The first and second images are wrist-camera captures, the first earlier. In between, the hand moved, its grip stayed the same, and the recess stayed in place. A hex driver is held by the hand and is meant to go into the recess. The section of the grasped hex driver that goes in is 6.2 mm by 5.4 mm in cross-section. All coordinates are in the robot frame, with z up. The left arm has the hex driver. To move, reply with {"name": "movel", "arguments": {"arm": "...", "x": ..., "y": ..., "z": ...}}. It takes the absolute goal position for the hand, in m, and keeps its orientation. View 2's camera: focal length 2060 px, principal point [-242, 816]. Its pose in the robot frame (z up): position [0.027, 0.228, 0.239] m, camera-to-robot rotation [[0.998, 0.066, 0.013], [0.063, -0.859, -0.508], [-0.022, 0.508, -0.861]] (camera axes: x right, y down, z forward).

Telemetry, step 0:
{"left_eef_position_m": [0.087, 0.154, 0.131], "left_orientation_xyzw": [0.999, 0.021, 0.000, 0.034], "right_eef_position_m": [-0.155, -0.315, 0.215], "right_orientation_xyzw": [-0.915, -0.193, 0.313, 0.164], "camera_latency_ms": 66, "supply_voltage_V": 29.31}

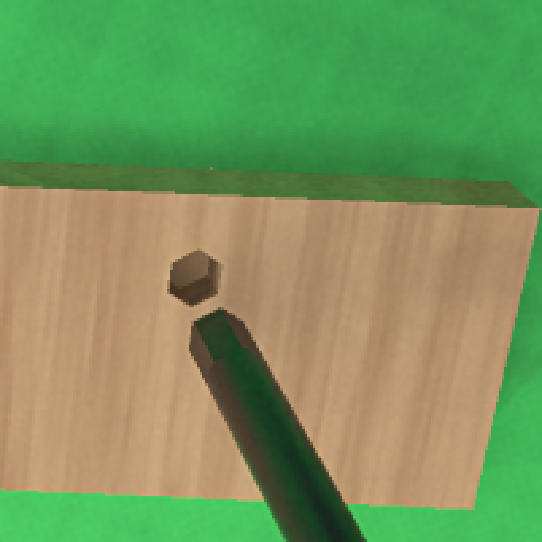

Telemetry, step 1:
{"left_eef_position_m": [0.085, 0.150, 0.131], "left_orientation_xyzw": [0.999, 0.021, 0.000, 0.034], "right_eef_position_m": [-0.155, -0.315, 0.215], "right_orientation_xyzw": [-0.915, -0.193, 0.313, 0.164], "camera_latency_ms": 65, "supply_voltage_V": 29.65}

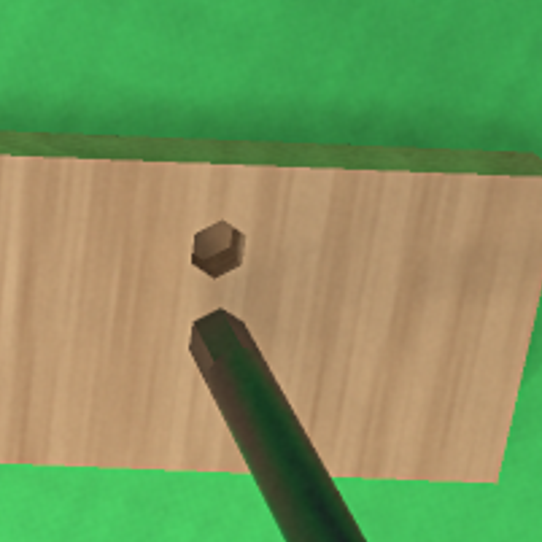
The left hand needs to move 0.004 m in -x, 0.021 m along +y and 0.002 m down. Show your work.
Now at [0.085, 0.150, 0.131]
Move by [-0.004, 0.021, -0.002]
x: 0.085 - 0.004 = 0.081
y: 0.150 + 0.021 = 0.171
z: 0.131 - 0.002 = 0.129
Answer: {"name": "movel", "arguments": {"arm": "left", "x": 0.081, "y": 0.171, "z": 0.129}}

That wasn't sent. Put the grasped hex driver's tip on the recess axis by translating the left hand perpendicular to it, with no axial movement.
{"name": "movel", "arguments": {"arm": "left", "x": 0.086, "y": 0.156, "z": 0.131}}

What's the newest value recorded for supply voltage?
29.65 V
